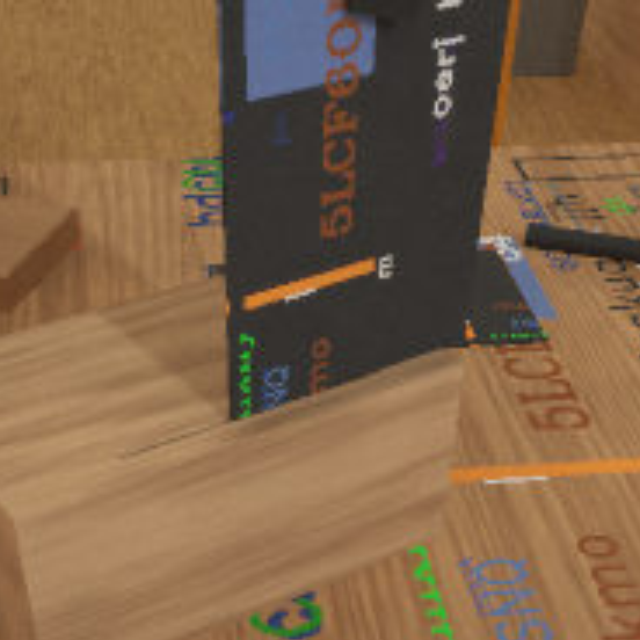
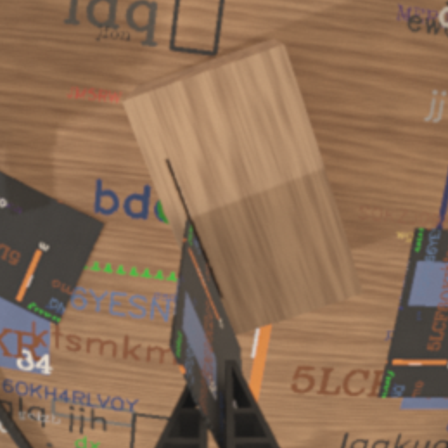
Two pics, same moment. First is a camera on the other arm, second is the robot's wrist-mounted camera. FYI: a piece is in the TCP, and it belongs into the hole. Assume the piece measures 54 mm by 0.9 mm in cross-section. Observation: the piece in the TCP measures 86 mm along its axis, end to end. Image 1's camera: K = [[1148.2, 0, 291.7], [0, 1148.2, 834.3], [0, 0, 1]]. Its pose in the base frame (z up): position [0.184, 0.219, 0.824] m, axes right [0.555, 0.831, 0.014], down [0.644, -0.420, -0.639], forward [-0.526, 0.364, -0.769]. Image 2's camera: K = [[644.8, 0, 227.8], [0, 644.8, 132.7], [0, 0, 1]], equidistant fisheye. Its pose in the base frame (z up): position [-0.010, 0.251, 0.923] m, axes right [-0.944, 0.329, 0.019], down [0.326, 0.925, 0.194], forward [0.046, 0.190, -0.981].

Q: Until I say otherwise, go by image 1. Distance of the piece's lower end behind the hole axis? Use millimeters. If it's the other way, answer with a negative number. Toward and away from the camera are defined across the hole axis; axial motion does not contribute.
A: 11.9
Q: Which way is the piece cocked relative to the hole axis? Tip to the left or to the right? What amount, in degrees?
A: 0°
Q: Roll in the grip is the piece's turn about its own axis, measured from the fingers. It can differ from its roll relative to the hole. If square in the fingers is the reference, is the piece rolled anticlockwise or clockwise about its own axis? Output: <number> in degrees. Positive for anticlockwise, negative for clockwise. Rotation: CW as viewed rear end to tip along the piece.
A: 20
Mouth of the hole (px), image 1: (253, 410)
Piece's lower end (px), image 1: (352, 378)
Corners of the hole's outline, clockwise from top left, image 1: (124, 452), (368, 369), (372, 372), (127, 455)
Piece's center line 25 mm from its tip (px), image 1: (360, 239)
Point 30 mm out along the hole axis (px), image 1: (251, 238)
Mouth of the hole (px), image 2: (194, 232)
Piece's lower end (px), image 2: (214, 286)
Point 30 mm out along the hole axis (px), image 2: (191, 266)
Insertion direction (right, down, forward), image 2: [-0.02, -0.19, 0.98]
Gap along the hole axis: 0.1 mm
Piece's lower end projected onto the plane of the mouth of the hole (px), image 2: (214, 286)
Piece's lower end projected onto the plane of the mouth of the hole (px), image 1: (352, 379)
